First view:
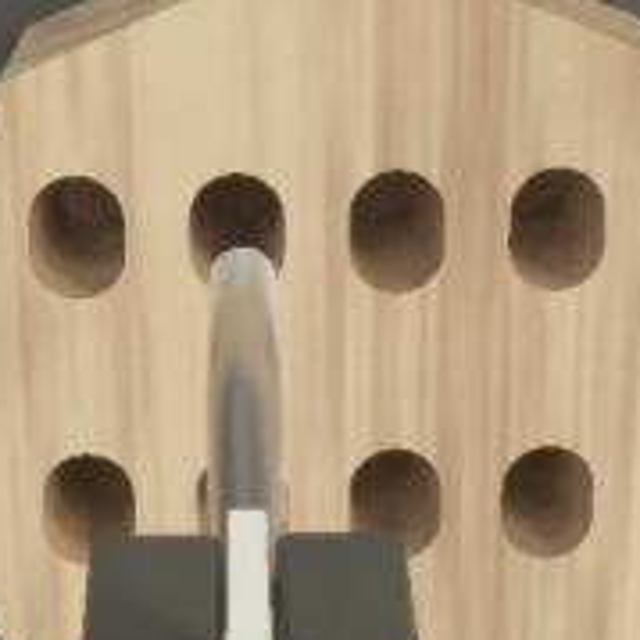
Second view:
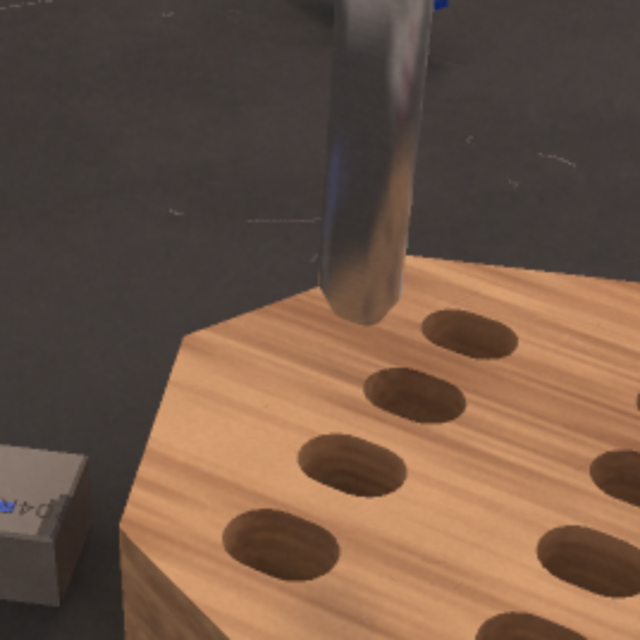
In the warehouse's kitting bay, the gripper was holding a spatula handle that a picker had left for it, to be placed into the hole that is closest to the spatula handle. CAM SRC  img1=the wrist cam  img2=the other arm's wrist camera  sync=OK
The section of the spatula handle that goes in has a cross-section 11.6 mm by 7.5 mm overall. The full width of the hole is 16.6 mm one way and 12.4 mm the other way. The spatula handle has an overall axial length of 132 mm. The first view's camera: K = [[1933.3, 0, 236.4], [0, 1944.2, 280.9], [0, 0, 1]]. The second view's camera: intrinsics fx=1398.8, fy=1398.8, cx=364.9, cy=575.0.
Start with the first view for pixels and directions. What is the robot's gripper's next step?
It's lined up and straight, so guide it straight in.
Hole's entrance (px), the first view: (236, 235)
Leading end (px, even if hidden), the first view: (242, 285)
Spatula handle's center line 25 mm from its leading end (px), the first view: (244, 362)
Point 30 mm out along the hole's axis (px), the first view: (237, 313)
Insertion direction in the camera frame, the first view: [0.00, -0.32, 0.95]
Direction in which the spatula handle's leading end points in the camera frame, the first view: [0.00, -0.32, 0.95]
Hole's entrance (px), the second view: (352, 464)
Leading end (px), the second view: (357, 313)
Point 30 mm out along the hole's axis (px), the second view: (368, 286)
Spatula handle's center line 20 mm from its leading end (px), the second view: (368, 176)
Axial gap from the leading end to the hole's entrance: 24.9 mm
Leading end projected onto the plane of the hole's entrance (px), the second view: (344, 458)
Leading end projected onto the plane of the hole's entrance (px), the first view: (241, 222)
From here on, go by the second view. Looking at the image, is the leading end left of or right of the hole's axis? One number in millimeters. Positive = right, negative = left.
-1.2
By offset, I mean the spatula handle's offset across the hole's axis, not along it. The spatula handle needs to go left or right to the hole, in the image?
Right
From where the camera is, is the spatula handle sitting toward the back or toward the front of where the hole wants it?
back
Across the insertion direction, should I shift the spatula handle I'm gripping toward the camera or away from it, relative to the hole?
I should shift it toward the camera.
